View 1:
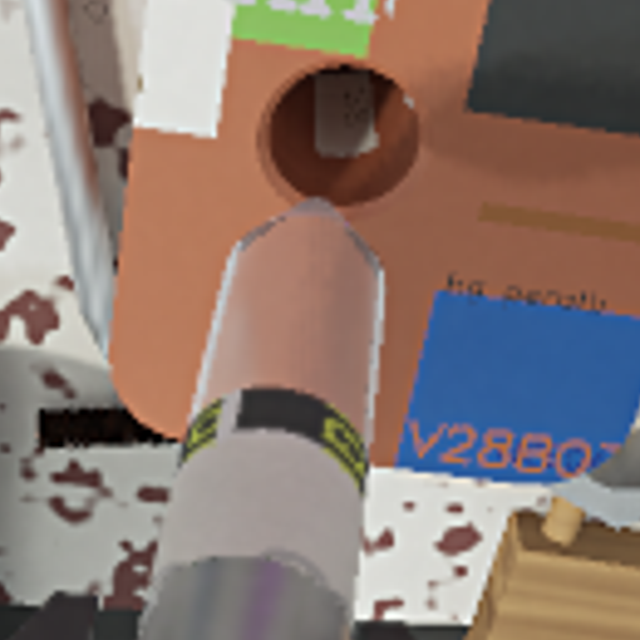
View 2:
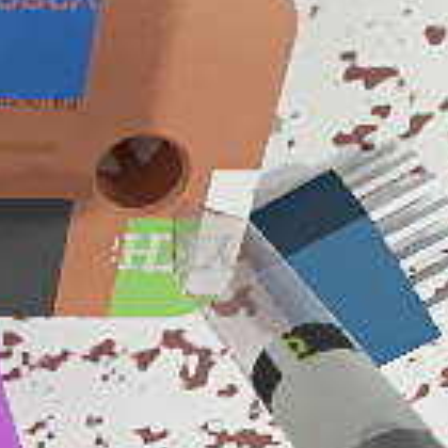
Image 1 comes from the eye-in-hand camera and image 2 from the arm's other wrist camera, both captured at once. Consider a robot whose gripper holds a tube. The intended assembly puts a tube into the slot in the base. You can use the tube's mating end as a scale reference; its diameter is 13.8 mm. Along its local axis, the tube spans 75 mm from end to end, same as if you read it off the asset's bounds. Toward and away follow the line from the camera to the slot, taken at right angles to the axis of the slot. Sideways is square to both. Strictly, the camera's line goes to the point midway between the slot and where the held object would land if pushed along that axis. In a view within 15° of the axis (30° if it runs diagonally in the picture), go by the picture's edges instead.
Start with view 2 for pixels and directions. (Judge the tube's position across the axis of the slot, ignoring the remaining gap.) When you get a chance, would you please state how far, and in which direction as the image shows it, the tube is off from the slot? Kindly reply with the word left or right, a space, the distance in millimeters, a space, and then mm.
right 3.2 mm

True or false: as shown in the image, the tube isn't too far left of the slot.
True

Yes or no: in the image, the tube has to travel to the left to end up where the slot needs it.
Yes

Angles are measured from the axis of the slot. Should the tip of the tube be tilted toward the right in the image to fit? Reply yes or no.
yes
